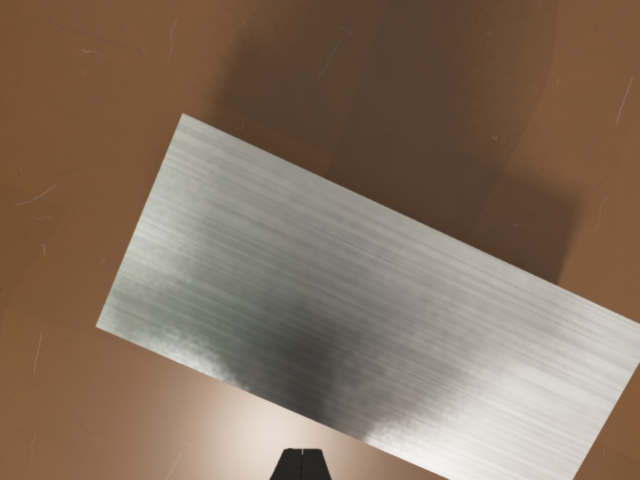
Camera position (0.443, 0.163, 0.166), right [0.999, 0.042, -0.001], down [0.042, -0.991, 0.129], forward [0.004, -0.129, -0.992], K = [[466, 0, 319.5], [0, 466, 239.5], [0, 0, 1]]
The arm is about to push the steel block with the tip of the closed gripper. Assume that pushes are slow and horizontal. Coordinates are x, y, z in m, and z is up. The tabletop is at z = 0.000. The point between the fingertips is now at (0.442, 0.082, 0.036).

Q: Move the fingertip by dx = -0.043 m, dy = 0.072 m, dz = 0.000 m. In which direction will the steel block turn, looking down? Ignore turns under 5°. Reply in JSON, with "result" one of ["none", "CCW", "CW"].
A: {"result": "CW"}

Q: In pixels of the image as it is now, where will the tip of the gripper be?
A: (157, 206)

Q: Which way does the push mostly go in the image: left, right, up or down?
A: up

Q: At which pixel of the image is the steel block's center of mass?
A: (366, 303)

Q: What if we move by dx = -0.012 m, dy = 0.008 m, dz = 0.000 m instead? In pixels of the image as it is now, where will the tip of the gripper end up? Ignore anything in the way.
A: (262, 427)

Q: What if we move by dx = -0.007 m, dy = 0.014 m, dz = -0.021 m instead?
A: (287, 378)

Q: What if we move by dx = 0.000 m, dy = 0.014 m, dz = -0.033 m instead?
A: (307, 364)
